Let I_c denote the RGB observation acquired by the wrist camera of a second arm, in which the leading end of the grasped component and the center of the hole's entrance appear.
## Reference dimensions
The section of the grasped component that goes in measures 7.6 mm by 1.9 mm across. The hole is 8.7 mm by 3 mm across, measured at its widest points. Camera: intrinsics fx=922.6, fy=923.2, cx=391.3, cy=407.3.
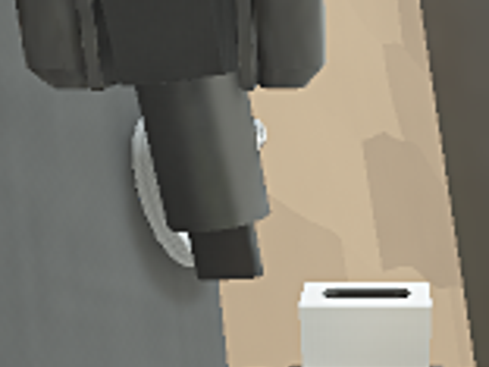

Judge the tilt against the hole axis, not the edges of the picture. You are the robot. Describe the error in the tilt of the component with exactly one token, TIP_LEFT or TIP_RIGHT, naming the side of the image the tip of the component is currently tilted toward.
TIP_RIGHT
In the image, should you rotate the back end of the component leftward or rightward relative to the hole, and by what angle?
Rightward, 7°
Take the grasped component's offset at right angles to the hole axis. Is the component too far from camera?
Yes
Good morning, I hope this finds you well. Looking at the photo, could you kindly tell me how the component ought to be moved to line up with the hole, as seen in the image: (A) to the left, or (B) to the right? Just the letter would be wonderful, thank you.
B
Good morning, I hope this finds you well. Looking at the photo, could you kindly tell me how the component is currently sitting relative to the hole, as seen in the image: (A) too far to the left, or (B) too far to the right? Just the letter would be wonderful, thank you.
A
